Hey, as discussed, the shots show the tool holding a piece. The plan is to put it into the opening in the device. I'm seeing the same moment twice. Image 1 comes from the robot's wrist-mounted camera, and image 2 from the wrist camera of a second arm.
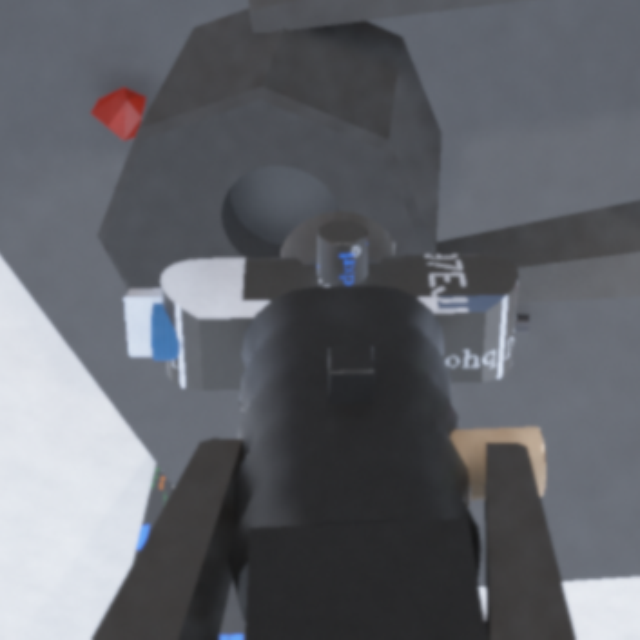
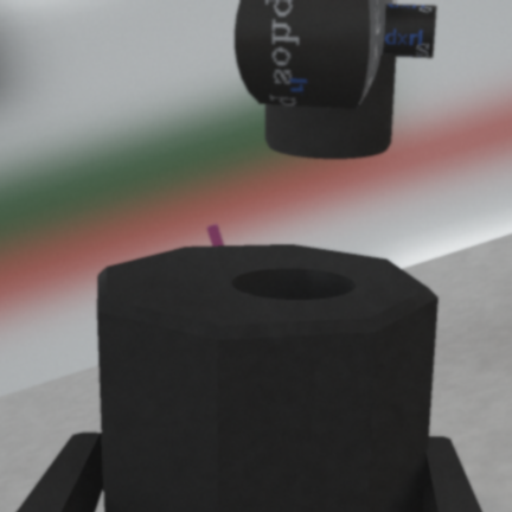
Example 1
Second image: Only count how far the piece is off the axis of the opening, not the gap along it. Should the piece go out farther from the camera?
Yes

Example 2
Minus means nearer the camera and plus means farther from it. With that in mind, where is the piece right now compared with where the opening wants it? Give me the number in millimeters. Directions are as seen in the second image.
-8.4 mm

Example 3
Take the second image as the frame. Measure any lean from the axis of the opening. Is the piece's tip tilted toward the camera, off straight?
No.

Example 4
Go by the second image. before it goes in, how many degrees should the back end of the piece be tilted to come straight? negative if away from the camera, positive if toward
-7.1°

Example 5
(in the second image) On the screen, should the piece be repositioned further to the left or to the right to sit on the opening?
It should be repositioned further to the left.

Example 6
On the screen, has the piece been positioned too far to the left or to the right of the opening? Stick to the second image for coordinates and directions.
It has been positioned too far to the right.
